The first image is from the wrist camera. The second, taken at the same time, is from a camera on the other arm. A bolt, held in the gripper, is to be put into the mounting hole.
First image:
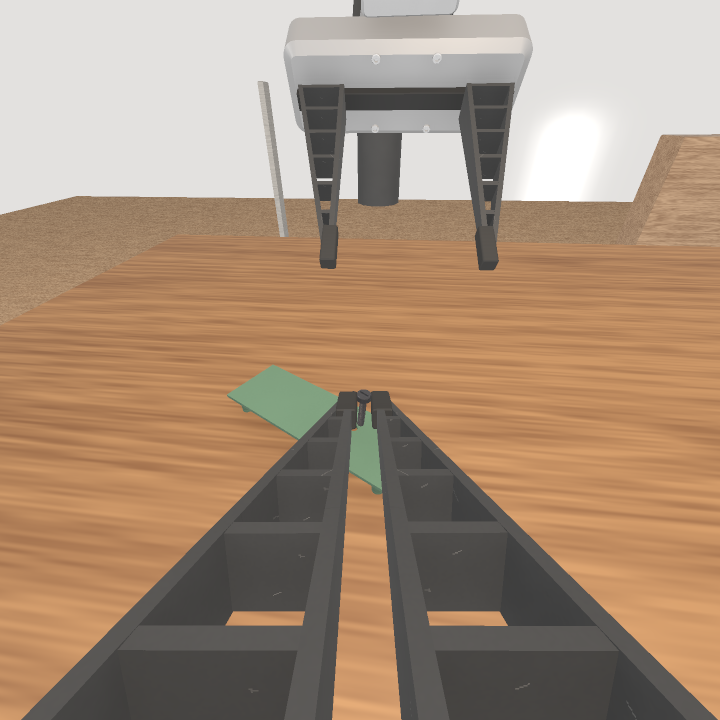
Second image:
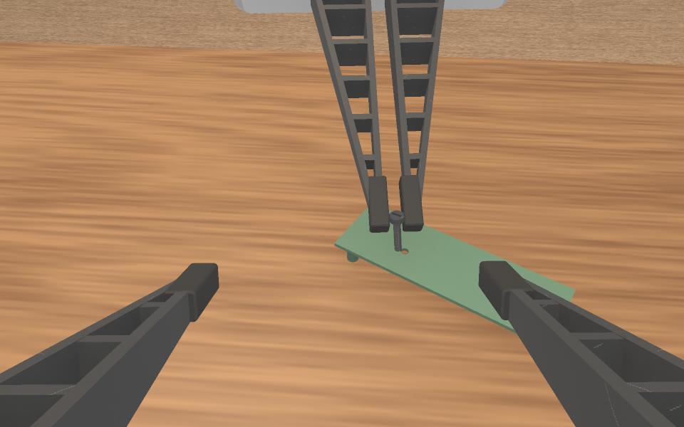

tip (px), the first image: [360, 423]
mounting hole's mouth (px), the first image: [353, 428]
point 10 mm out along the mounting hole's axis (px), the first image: [353, 411]
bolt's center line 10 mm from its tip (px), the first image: [362, 407]
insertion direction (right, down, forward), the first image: [0.01, 0.81, 0.58]
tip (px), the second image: [398, 249]
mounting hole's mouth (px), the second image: [404, 251]
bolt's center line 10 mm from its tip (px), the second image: [397, 230]
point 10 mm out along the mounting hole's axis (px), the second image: [406, 233]
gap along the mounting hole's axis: 2.0 mm
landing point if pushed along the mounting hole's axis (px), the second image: [397, 252]
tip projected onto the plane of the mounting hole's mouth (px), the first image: [360, 427]
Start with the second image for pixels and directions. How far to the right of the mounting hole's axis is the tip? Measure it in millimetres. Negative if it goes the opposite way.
-2.7
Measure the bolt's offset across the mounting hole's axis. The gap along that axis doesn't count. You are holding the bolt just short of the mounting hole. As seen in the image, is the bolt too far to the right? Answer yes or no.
No
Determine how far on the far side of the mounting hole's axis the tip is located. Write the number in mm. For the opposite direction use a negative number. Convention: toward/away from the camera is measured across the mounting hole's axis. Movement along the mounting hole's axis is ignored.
-1.1
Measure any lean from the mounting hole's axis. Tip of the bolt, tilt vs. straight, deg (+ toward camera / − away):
2.7°
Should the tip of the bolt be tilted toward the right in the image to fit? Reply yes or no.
no
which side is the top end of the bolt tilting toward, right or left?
left
